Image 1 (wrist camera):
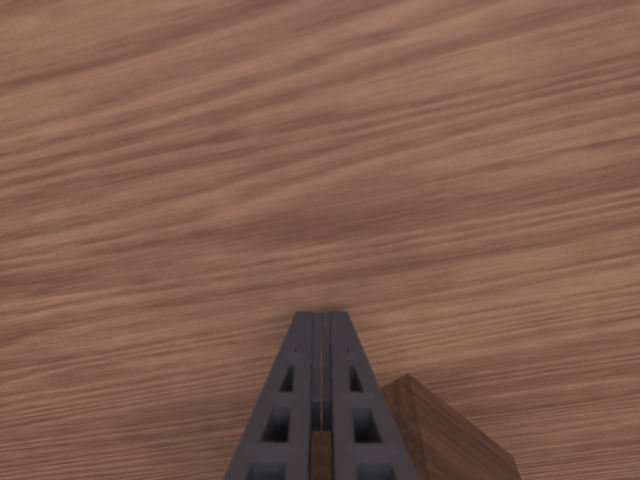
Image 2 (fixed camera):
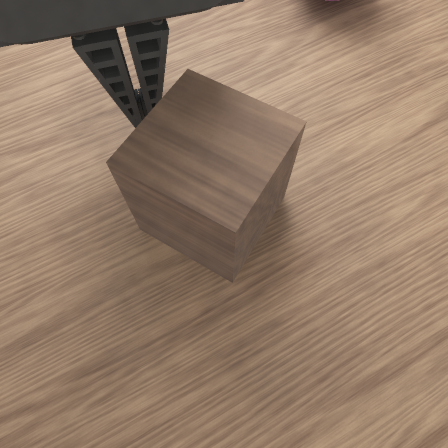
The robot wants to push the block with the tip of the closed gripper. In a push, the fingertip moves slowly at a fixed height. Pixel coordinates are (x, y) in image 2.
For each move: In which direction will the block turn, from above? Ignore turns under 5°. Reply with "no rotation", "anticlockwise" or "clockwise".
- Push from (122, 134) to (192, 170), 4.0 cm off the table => no rotation
